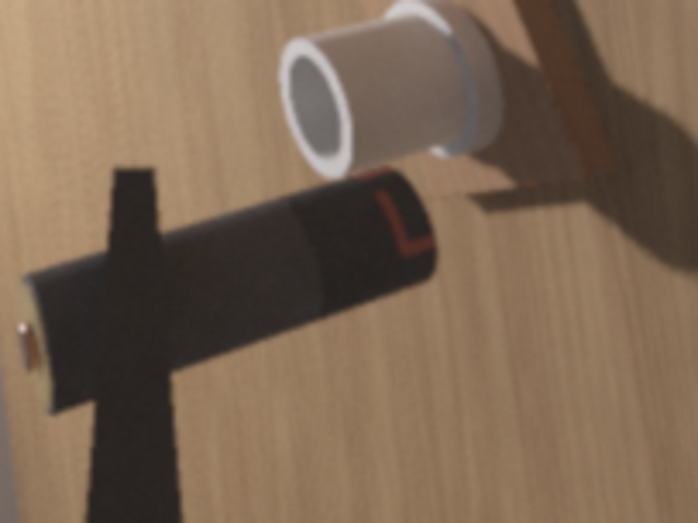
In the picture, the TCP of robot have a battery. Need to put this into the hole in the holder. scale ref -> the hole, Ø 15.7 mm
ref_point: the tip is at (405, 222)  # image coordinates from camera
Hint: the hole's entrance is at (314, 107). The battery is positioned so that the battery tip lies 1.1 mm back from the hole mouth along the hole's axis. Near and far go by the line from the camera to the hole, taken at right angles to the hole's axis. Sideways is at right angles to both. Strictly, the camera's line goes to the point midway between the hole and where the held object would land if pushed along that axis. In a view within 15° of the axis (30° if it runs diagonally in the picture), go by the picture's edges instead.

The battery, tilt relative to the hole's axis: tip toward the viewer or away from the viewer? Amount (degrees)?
0°

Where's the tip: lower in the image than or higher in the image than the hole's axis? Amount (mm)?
Lower, 17 mm

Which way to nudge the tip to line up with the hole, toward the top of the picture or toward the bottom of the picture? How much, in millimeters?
Up, 17 mm

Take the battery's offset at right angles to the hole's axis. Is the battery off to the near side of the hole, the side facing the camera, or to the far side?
near
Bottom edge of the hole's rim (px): (331, 161)
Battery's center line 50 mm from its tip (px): (33, 344)
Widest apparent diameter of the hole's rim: 110 px
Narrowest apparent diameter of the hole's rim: 45 px
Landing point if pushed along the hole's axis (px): (412, 220)
